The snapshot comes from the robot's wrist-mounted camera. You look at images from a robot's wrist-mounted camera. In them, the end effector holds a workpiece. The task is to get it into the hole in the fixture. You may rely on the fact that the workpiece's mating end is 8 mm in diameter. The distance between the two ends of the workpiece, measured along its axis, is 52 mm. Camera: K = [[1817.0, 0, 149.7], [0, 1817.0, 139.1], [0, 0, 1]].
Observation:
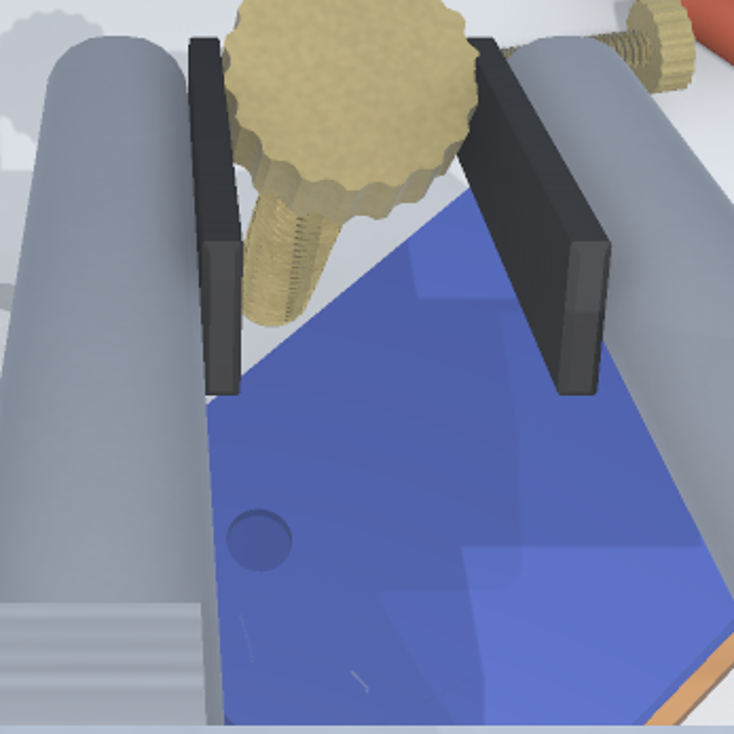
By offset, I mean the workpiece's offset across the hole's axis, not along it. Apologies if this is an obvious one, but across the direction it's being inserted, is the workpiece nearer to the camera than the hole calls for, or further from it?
nearer
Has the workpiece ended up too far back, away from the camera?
No
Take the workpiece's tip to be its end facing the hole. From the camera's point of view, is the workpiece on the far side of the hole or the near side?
The near side
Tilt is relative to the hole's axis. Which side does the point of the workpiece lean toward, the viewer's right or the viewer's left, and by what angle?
The viewer's left, 5°
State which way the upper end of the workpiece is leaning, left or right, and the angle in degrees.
Right, 5 degrees
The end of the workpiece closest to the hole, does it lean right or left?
It leans left.
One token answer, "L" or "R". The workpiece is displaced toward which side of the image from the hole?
L
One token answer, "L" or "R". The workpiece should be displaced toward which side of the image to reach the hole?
R
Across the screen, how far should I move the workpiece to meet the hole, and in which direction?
2 mm to the right
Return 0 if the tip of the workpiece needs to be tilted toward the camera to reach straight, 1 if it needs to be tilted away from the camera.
0
